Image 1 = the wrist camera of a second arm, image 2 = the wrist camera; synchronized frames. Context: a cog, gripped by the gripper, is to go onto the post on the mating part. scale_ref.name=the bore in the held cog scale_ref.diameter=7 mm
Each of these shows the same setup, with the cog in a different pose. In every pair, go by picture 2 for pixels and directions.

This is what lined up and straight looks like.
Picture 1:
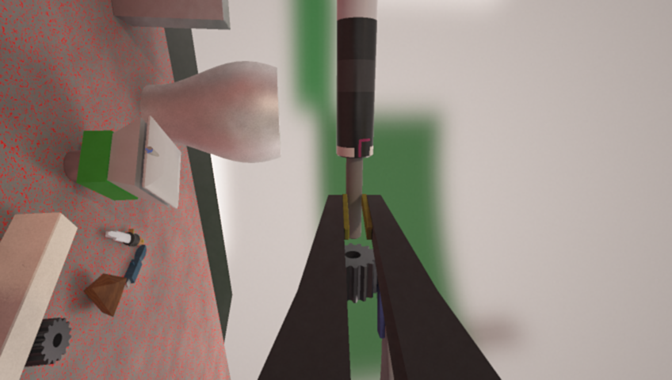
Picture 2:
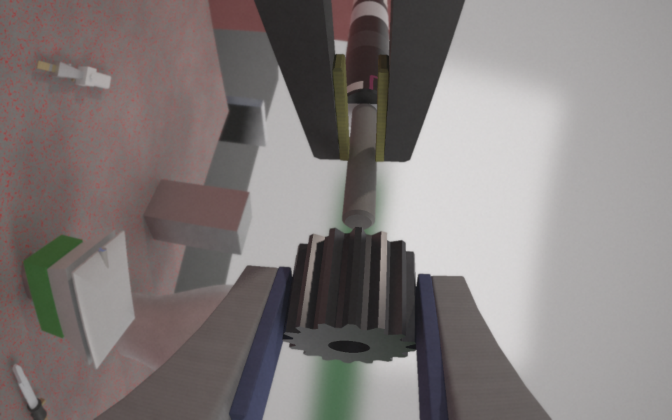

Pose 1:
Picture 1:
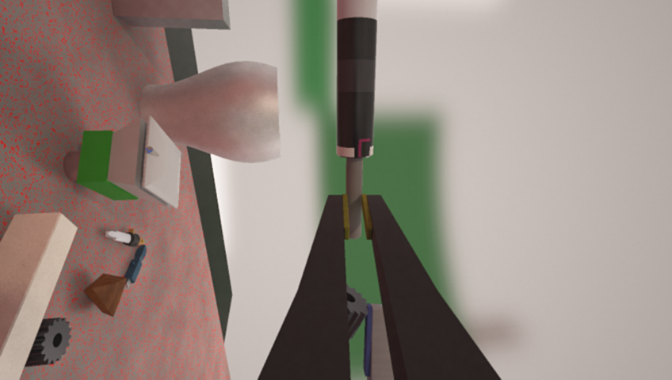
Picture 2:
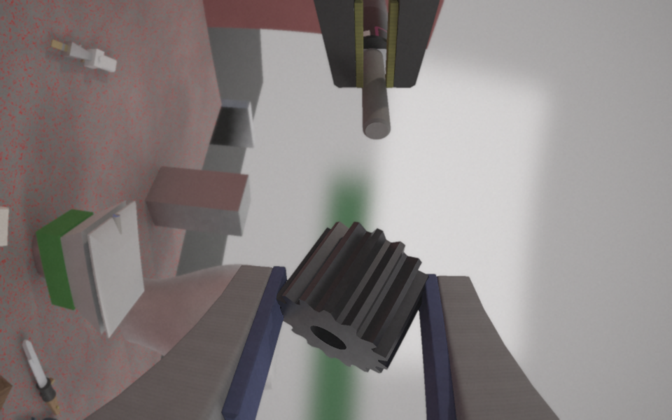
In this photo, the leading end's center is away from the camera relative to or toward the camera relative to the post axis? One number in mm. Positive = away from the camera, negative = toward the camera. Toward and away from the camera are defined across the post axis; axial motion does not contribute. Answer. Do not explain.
3.6
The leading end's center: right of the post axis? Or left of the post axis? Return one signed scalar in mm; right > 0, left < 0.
-1.5

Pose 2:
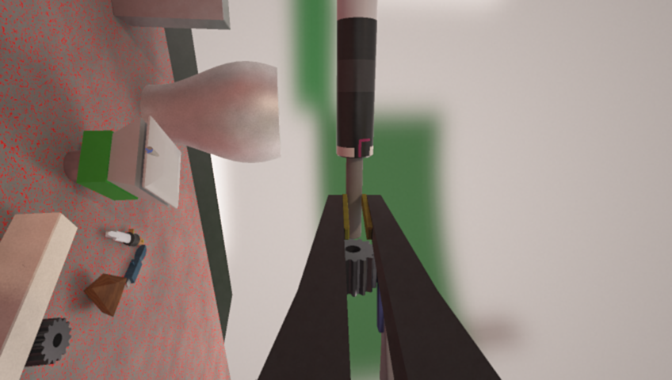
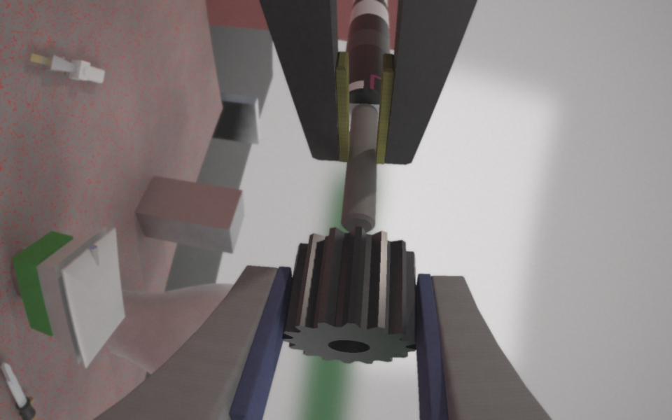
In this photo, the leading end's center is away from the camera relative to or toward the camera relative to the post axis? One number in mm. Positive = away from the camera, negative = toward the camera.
1.5
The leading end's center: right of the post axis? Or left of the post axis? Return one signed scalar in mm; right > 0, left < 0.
0.1
